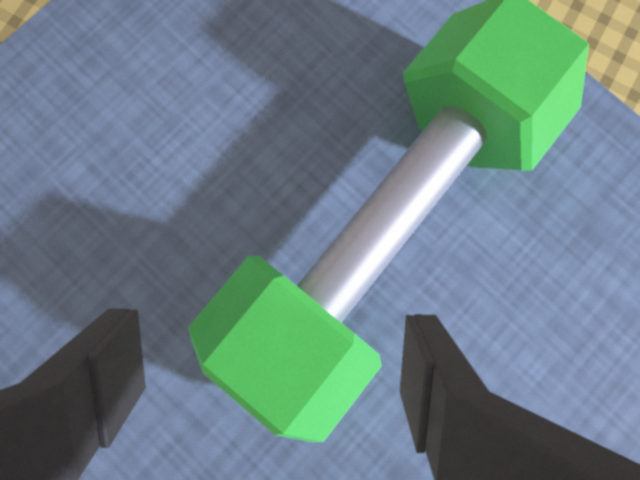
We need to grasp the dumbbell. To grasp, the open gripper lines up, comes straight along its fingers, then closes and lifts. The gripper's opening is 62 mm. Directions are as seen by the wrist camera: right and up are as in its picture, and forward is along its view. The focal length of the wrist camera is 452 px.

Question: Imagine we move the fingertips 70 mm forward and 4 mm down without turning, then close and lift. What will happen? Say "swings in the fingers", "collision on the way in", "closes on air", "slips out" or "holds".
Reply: collision on the way in

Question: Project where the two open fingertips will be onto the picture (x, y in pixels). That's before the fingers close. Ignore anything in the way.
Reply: [211, 315] and [368, 318]

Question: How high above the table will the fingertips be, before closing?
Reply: 38 mm

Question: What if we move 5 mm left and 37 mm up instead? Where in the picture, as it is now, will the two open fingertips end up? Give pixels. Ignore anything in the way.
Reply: [120, 196] and [379, 201]

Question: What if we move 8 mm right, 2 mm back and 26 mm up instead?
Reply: [172, 239] and [437, 244]

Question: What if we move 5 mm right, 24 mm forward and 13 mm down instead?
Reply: [191, 373] and [402, 377]

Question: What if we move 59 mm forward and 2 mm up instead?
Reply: [206, 304] and [374, 308]

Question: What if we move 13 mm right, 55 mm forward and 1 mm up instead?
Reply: [238, 308] and [410, 311]

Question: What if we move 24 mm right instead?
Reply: [244, 349] and [503, 353]

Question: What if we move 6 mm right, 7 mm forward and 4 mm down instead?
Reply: [178, 360] and [421, 364]

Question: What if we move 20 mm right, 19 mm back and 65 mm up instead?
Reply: [204, 41] and [517, 48]
